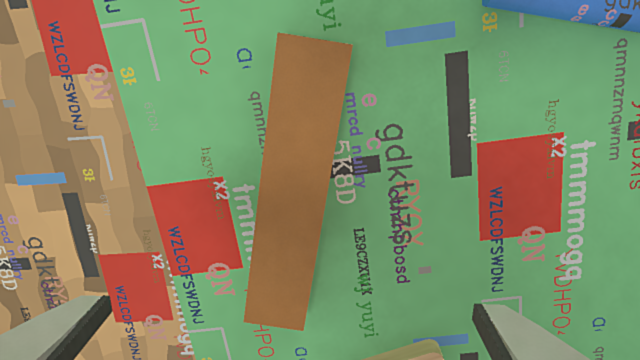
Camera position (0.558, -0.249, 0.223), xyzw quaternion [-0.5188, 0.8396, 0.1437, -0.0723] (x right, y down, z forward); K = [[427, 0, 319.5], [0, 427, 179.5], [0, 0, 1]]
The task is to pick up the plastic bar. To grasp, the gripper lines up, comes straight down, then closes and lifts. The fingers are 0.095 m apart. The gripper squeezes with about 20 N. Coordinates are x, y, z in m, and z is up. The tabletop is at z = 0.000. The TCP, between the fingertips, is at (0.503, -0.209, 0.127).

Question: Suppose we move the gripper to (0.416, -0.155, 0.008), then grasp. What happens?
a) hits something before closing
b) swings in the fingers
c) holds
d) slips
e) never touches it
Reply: e
